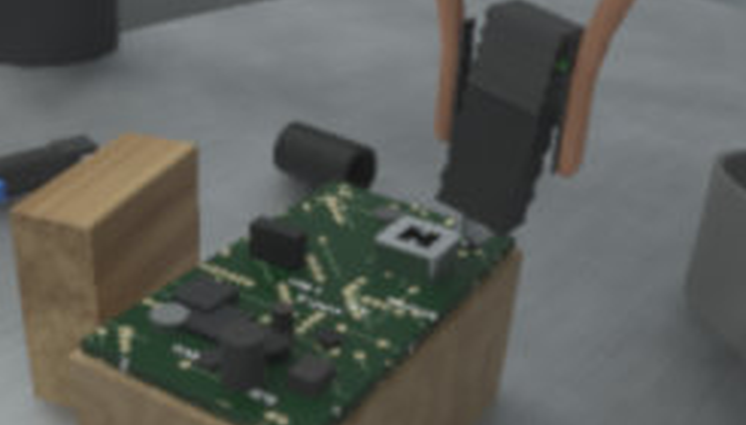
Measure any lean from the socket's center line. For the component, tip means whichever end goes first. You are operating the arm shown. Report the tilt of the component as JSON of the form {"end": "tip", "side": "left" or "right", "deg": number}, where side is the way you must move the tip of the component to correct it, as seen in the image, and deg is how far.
{"end": "tip", "side": "right", "deg": 8}

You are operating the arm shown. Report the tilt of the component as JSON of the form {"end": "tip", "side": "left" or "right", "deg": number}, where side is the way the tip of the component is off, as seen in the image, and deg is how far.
{"end": "tip", "side": "left", "deg": 8}

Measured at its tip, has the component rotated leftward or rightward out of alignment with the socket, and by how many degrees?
Leftward, 8°

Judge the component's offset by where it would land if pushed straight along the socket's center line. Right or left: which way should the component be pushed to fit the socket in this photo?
It should be pushed to the left.

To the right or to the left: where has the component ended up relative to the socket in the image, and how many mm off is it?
To the right, 10.4 mm

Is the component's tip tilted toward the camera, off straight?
No.

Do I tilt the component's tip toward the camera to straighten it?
Yes.

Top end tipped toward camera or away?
toward
